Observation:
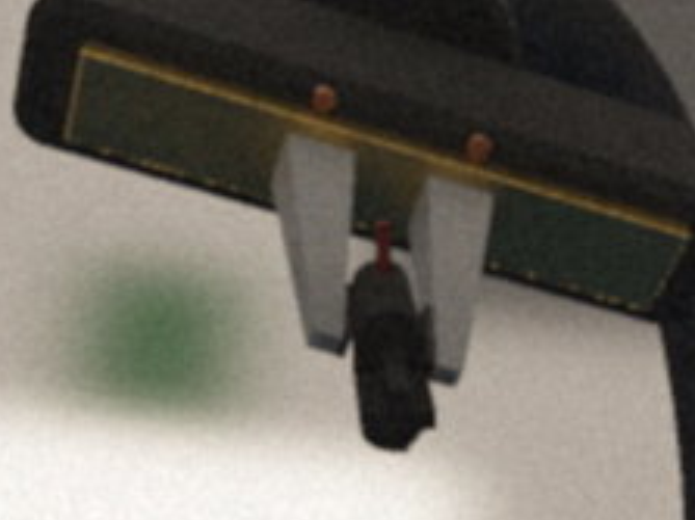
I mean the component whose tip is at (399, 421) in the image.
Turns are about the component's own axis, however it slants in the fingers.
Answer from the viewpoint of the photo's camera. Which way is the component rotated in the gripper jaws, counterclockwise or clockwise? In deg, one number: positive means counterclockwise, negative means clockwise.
19

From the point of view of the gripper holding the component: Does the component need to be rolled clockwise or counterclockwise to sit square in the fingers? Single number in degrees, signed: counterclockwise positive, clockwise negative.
19

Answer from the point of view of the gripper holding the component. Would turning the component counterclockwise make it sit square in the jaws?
yes
